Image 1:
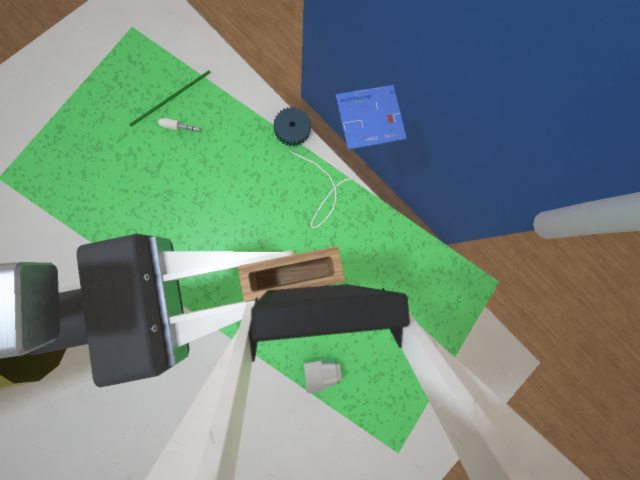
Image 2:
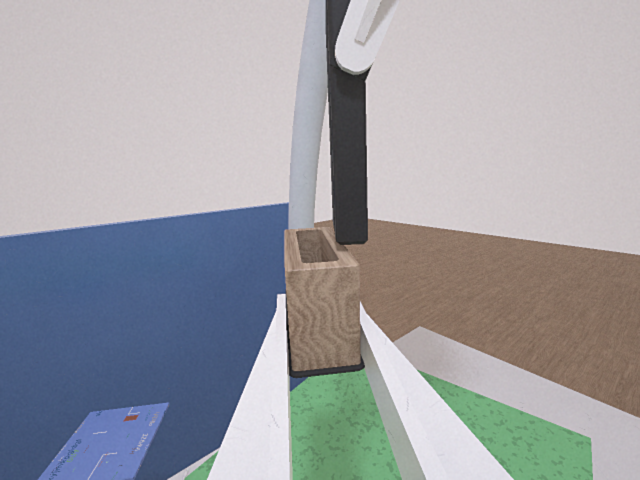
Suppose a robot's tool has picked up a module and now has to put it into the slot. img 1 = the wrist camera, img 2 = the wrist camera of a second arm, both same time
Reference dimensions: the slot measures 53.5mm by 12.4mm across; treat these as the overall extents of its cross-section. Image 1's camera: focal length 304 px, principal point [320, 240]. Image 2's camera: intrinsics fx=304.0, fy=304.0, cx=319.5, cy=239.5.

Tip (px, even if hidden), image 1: [308, 296]
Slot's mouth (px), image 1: [292, 273]
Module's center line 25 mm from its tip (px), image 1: [312, 299]
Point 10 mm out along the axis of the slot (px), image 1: [291, 274]
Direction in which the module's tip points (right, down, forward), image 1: [-0.12, 0.11, 0.99]
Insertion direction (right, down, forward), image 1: [-0.08, 0.10, 0.99]
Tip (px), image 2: [347, 233]
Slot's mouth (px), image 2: [313, 242]
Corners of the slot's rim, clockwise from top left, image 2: [295, 230], [320, 229], [340, 260], [301, 263]
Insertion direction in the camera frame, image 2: [0.04, 0.97, 0.23]
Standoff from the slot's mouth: 1.3 mm
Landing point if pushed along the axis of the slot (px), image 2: [347, 236]
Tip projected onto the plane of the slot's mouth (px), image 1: [308, 296]
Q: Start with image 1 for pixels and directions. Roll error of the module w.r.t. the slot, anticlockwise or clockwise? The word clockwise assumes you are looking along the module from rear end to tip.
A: Clockwise
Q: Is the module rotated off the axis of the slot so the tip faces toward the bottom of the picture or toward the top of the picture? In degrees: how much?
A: 0.4° down
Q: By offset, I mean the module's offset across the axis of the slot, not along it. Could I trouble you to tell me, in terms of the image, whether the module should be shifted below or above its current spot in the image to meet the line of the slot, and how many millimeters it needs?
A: Above, 13.9 mm
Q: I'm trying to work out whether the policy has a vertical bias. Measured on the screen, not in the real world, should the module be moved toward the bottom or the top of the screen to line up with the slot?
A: Top
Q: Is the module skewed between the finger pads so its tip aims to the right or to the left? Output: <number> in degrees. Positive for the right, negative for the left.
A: -2.7
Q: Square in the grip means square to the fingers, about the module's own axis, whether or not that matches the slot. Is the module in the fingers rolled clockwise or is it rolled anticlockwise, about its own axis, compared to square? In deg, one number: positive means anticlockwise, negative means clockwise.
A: 0.0
